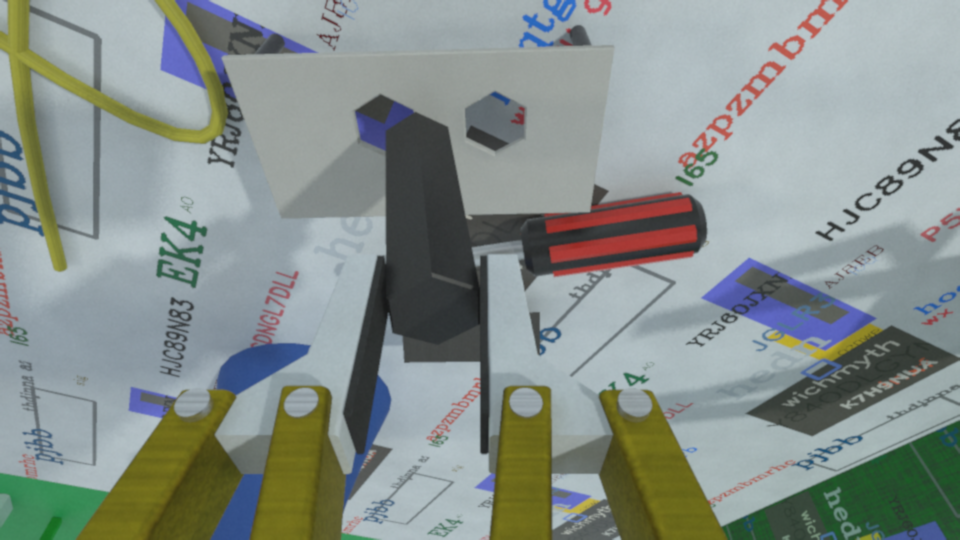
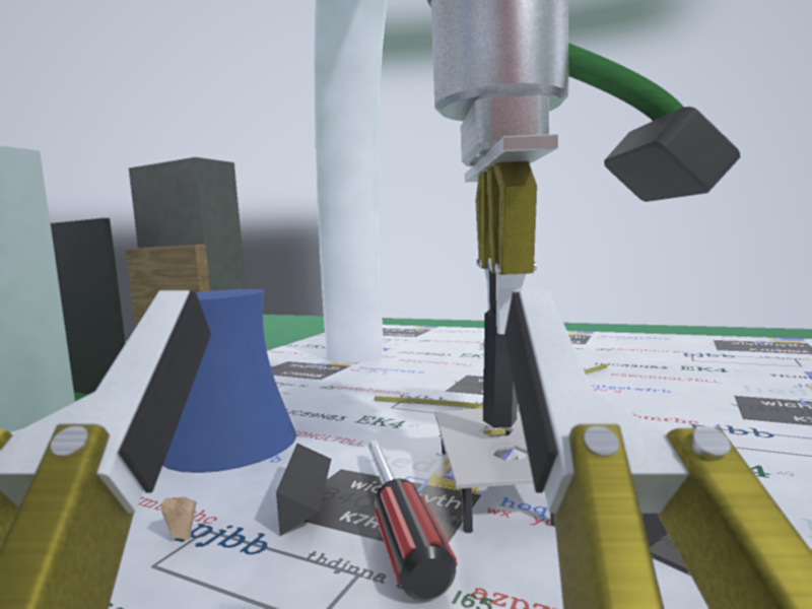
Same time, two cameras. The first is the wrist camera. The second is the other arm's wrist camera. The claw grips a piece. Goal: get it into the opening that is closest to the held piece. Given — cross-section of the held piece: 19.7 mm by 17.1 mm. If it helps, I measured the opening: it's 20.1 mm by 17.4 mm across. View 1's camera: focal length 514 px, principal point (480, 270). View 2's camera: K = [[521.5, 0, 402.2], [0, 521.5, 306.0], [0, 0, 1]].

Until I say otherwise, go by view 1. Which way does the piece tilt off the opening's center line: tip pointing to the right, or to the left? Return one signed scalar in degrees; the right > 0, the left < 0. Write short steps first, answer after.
Tip at (418, 144)
50 mm back along its center line: (429, 260)
If it were straight, that would be at (397, 266)
The difference has a component of 29.5 px to the right
At about 4.8 px/mm, that's 29.5 / 4.8 = 6.1 mm
Its tail end leans asin(6.1 / 50) = 7° that way, so its tip points to the left
So: -7

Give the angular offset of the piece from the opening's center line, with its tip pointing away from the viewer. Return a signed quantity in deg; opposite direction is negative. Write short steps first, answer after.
Tip at (418, 144)
50 mm back along its center line: (429, 260)
If it were straight, that would be at (397, 266)
The difference has a component of 11.1 px toward the viewer
At about 3.48 px/mm, that's 11.1 / 3.48 = 3.2 mm
Its tail end leans asin(3.2 / 50) = 4° that way, so its tip points away from the viewer
So: +4

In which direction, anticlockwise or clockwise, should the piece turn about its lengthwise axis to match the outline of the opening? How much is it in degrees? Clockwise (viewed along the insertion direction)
Anticlockwise, 1°

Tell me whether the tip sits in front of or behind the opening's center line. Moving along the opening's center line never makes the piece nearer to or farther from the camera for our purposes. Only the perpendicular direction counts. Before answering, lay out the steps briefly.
View 1: tip at (418, 144), opening at (385, 127)
View 2: tip at (499, 421), opening at (496, 430)
Let g be the gap along the axis, d the offset away from view 1's camera, and s the offset to the right in view 1
s ≈ 9.9 mm
In view 1 it looks 1.6 mm out along the axis: 0.5 g + 0.87 d - 0.05 s = 1.6
In view 2 it looks 5.2 mm out along the axis: 0.93 g + 0.04 d - 0.36 s = 5.2
Solving: g = 9.6 mm, d = -3.1 mm
So: In front

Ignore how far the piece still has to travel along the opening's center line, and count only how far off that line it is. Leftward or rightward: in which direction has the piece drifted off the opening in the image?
Rightward

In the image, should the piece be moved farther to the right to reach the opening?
No

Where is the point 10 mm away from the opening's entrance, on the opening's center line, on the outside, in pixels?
(381, 145)

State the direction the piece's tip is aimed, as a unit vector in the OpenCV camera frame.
[-0.14, -0.67, 0.73]

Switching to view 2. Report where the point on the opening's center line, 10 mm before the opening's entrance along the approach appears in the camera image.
(496, 414)

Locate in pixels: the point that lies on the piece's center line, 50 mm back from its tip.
(501, 338)

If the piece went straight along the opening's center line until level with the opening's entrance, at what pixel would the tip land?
(500, 437)

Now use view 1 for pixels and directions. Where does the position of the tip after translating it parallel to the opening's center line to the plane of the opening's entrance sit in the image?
(421, 127)
